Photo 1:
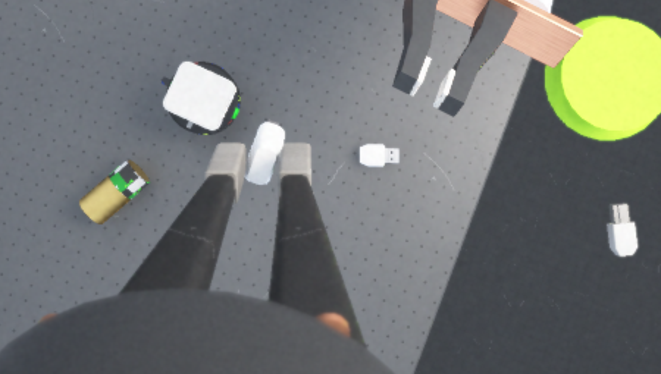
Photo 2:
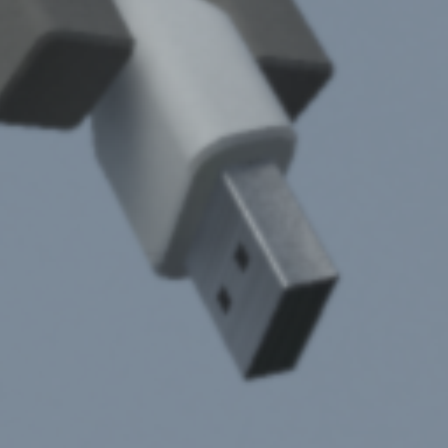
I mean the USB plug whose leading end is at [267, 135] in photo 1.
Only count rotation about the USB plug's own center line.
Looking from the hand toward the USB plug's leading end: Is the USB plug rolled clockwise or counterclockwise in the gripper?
clockwise
